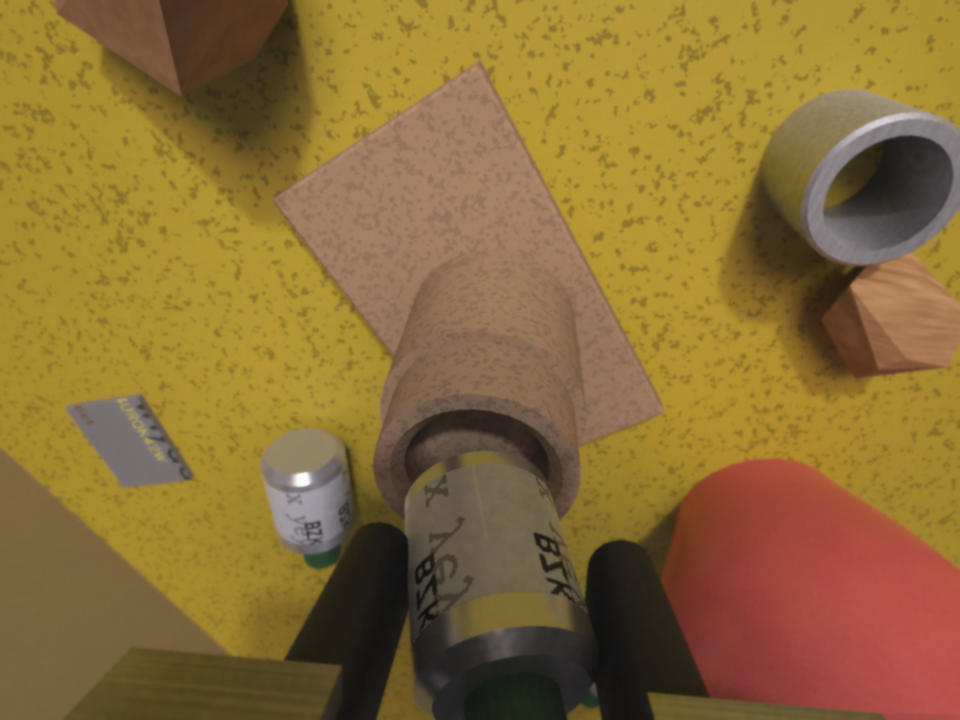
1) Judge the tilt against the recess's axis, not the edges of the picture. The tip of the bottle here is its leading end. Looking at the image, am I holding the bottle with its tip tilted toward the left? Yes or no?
Yes
